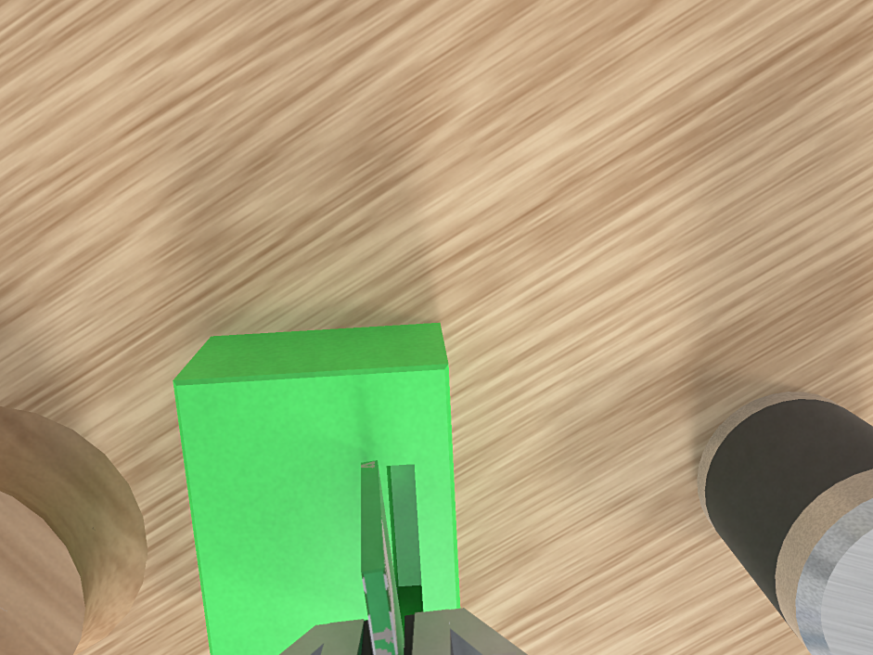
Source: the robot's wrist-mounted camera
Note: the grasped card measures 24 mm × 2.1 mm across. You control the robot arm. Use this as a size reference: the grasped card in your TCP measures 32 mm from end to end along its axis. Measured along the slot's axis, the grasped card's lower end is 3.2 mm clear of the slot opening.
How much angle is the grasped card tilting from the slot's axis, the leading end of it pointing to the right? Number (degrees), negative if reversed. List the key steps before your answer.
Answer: Leading end at (382, 551)
20 mm back along its center line: (387, 630)
If it were straight, that would be at (378, 651)
The difference has a component of 8.8 px to the right
At about 9.71 px/mm, that's 8.8 / 9.71 = 0.9 mm
Its back end leans asin(0.9 / 20) = 3° that way, so its leading end points to the left
Answer: -3
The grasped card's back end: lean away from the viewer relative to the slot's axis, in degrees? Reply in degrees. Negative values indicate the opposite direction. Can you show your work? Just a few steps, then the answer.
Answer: Leading end at (382, 551)
20 mm back along its center line: (387, 630)
If it were straight, that would be at (378, 651)
The difference has a component of 20.4 px toward the viewer
At about 8.48 px/mm, that's 20.4 / 8.48 = 2.4 mm
Its back end leans asin(2.4 / 20) = 7° that way, so its leading end points away from the viewer
Answer: -7
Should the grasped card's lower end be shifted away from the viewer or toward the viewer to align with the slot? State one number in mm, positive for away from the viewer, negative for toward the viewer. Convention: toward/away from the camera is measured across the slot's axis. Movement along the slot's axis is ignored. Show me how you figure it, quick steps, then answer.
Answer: Leading end at (382, 551), slot at (406, 554)
Gap along the axis ≈ 3.2 mm
Pushed straight in, it lands at (383, 538)
Its miss has a component of 15.6 px toward the viewer
Scale that way ≈ 6.86 px/mm
Offset = 15.6 / 6.86 = 2.3 mm
Answer: 2.3
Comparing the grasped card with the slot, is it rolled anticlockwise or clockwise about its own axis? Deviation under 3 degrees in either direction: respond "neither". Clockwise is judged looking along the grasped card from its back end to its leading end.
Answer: Anticlockwise
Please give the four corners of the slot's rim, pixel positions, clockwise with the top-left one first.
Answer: (386, 465), (414, 464), (425, 637), (398, 639)
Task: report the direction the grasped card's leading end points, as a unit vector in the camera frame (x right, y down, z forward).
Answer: [-0.08, -0.12, 0.99]
